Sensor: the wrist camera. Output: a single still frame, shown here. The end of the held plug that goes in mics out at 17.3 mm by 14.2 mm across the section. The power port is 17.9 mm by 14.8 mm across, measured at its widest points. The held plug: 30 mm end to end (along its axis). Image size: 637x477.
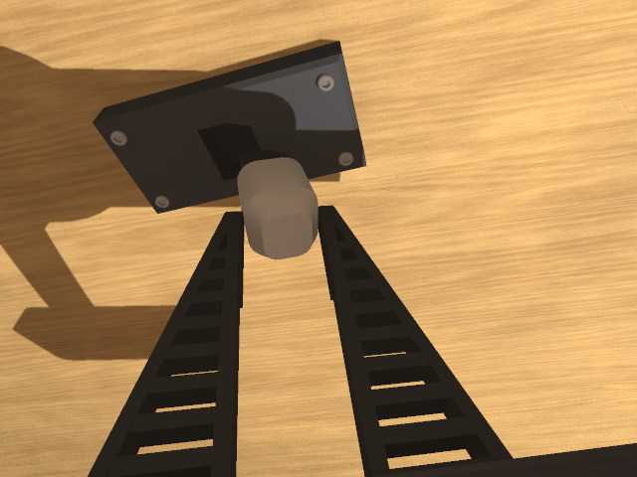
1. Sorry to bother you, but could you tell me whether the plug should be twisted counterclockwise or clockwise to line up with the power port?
Counterclockwise
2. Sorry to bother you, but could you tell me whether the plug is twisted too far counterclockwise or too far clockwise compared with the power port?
Clockwise
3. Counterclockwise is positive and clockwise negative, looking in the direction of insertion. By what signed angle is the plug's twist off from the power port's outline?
-16°
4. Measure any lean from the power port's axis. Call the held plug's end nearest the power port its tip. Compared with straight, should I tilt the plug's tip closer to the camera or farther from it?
Closer to the camera.
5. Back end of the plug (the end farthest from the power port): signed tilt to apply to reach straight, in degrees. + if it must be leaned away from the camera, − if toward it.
8°
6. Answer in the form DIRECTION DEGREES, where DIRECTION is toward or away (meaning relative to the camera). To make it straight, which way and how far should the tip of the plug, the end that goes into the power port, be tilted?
toward 8
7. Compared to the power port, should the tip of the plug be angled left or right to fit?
Right.
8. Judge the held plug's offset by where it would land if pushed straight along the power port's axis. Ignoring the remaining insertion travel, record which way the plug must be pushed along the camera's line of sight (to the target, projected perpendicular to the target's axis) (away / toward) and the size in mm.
Toward, 4.7 mm
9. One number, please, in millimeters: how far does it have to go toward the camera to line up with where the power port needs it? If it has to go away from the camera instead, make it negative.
+4.7 mm
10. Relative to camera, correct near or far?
Near
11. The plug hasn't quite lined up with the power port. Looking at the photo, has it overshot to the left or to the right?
It has overshot to the right.
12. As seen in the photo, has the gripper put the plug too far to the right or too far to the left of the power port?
It has put it too far to the right.
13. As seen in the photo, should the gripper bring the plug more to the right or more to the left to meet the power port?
It should bring it more to the left.
